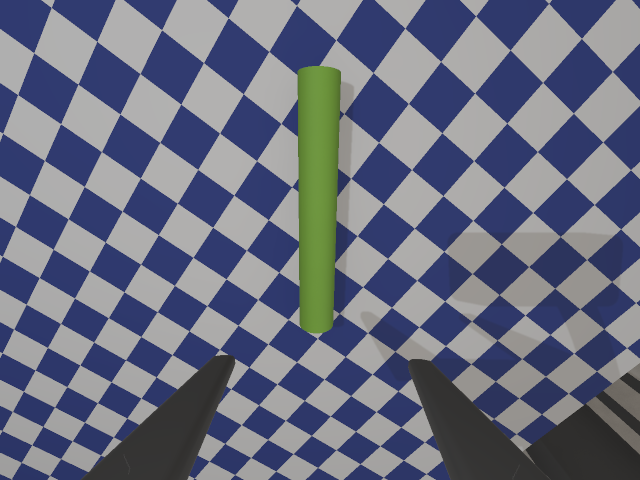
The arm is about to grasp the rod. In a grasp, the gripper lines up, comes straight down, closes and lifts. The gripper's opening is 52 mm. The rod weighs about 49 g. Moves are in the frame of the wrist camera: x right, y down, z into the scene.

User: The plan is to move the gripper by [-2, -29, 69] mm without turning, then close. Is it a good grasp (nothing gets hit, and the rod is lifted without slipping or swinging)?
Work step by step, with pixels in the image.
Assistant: Open fingertips: [269, 252] and [364, 254]
Their height above the table: 25 mm
Way in: clear.
Between the pads: nothing. They close 4 mm short of it.
Answer: No
